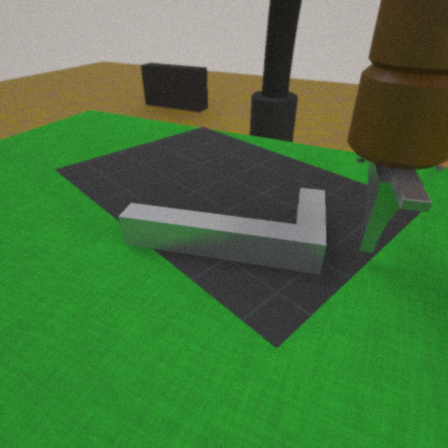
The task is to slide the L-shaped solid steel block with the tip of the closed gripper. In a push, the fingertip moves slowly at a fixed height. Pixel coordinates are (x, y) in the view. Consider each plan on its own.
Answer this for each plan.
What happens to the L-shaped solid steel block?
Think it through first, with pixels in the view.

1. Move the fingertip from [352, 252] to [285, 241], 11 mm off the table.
Center of mass: [245, 231]
The line of the push goes through the center of mass.
That leaves almost no lever to turn it.
Answer: It slides along with almost no turn.

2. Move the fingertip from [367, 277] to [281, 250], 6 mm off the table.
Center of mass: [245, 231]
The line of the push goes through the center of mass.
That leaves almost no lever to turn it.
Answer: It slides along with almost no turn.

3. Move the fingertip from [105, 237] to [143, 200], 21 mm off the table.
Center of mass: [245, 231]
Looking along the push, its line passes 99 mm left of the center of mass.
Pushing on the left turns it clockwise.
Answer: It slides, and turns clockwise by about 20° (seen from above).

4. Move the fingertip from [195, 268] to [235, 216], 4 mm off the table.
Center of mass: [245, 231]
Looking along the push, its line passes 22 mm left of the center of mass.
Pushing on the left turns it clockwise.
Answer: It slides, and turns clockwise by about 40° (seen from above).

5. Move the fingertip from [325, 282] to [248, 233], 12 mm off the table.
Center of mass: [245, 231]
Looking along the push, its line passes 1 mm right of the center of mass.
The fingertip meets that side 54° from head-on, so it slides along it, and the force ends up right of the center of mass.
That turns it counterclockwise.
Answer: It slides, and turns counterclockwise by about 10° (seen from above).
